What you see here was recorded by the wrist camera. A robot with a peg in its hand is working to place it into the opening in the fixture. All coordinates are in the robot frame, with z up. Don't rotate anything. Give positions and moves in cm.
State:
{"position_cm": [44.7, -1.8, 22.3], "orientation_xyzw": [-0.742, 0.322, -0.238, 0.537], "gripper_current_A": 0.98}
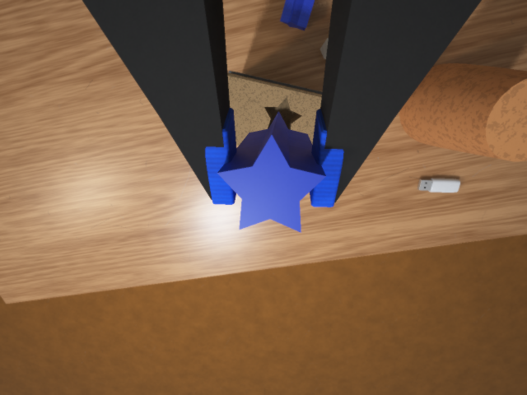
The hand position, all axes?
[44.7, -1.8, 22.3]
